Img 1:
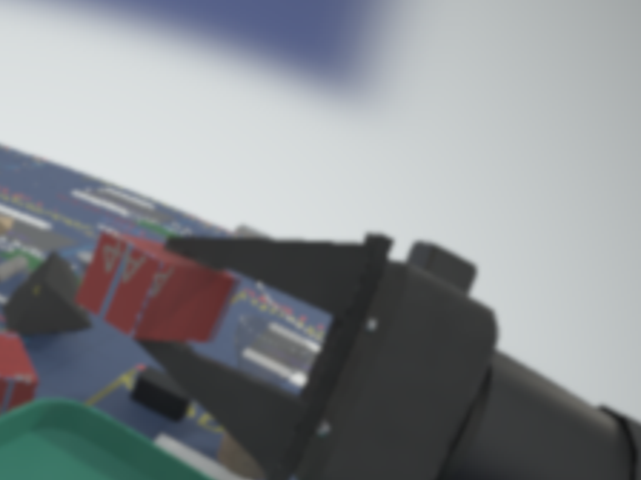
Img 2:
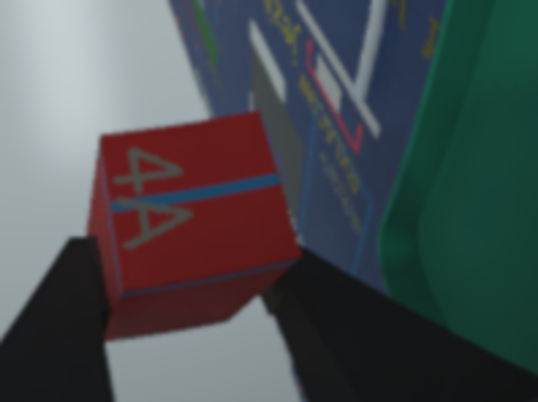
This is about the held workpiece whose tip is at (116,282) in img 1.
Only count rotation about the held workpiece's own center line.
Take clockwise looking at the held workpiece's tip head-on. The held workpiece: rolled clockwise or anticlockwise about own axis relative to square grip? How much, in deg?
Clockwise, 4.8°
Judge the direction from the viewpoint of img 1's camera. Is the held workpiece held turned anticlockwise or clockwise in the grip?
Clockwise
